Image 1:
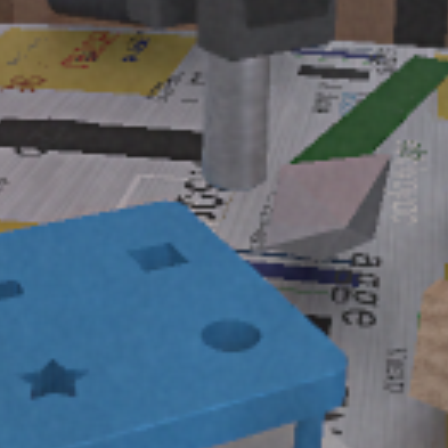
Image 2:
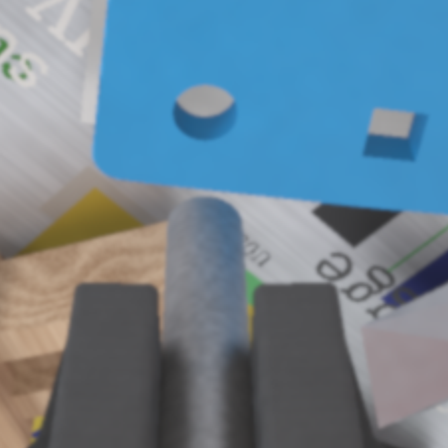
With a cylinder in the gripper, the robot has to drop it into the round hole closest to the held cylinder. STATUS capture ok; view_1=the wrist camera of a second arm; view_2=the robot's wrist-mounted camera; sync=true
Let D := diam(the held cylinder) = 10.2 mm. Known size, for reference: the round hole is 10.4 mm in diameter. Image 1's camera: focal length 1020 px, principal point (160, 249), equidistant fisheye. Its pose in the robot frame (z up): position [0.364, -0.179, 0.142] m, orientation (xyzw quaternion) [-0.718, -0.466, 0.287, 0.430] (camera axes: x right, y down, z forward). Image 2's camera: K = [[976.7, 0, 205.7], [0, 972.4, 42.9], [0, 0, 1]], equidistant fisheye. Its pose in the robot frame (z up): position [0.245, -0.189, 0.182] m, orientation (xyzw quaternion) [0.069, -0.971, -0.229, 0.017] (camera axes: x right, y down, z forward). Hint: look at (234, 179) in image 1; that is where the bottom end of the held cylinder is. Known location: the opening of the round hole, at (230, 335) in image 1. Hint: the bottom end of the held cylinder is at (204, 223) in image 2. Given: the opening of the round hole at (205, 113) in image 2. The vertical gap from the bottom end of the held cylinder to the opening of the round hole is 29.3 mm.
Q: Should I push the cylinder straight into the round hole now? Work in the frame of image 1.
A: Yes. It's lined up and straight, so slide it straight in.
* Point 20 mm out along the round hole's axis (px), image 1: (233, 231)
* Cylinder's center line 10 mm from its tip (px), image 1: (235, 119)
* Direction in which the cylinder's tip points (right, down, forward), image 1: [0.01, 0.89, 0.46]
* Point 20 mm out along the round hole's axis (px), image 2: (205, 184)
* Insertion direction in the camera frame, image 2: [0.00, -0.45, 0.89]
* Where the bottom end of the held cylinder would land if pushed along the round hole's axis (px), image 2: (205, 113)
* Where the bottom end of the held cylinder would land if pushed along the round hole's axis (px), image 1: (230, 335)
